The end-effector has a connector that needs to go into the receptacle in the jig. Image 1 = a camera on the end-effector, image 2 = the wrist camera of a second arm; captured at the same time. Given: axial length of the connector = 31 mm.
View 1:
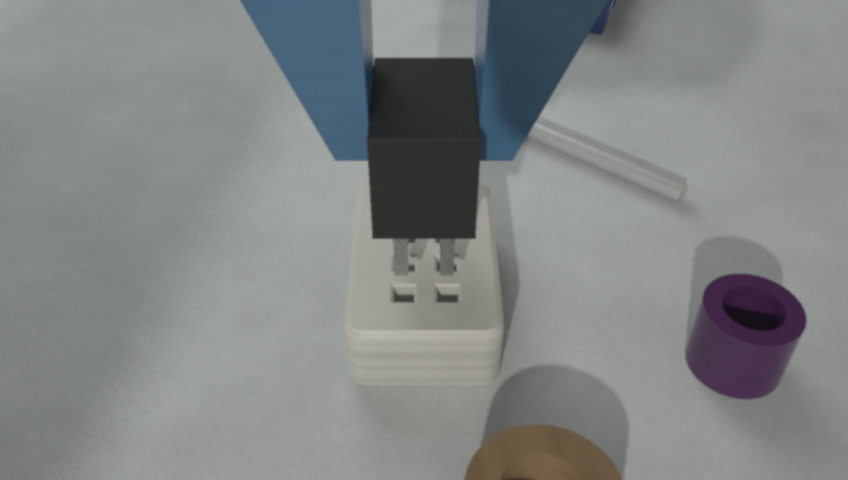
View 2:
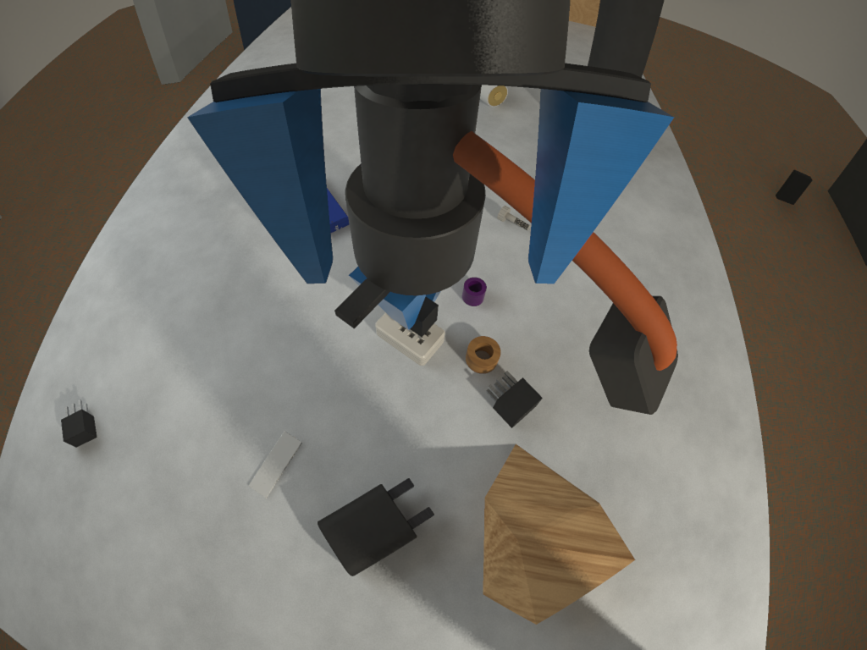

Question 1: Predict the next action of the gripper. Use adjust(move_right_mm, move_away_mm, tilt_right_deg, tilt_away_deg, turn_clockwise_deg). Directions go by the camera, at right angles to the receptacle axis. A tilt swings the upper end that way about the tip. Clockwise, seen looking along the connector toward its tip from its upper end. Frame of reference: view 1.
adjust(0.3, 0.0, 0, 0, 0)
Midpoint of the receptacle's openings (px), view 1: [425, 262]
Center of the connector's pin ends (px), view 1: [424, 241]
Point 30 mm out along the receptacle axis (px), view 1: [425, 130]
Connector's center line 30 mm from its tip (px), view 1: [423, 101]
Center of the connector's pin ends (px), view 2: [414, 327]
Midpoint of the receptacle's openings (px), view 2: [415, 330]
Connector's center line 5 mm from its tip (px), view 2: [414, 323]
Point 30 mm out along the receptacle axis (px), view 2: [415, 308]
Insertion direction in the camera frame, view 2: [-0.04, 0.49, 0.87]
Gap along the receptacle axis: 6 mm
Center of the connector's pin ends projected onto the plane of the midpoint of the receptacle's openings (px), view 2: [414, 331]
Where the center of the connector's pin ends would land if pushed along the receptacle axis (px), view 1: [424, 262]

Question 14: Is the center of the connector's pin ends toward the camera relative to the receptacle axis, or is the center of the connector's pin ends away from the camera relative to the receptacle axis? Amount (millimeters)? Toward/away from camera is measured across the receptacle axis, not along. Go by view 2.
0 mm
